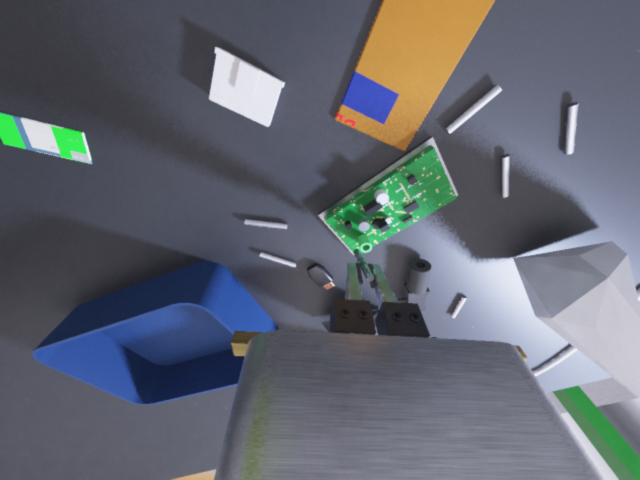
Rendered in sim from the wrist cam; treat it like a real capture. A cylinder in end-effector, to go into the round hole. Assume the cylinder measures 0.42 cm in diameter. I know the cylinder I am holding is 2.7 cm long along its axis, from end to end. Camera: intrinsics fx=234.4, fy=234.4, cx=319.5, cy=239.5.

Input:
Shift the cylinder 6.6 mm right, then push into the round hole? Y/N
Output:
No. Tilt the cylinder's back end 7.8° left and 3.5° away from the camera, pivoting on its leading end. Then make that move, and guide it straight in.

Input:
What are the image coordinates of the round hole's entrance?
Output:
[366, 247]

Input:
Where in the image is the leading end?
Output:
[356, 251]

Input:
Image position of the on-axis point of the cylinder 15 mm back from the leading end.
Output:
[363, 265]

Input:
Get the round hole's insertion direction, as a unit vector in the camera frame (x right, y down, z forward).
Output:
[-0.04, -0.59, 0.81]

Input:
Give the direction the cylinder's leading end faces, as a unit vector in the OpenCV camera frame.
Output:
[-0.15, -0.50, 0.86]

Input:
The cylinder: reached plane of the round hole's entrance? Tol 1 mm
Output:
yes

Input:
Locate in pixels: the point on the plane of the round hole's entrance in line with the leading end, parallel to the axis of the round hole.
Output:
[356, 251]
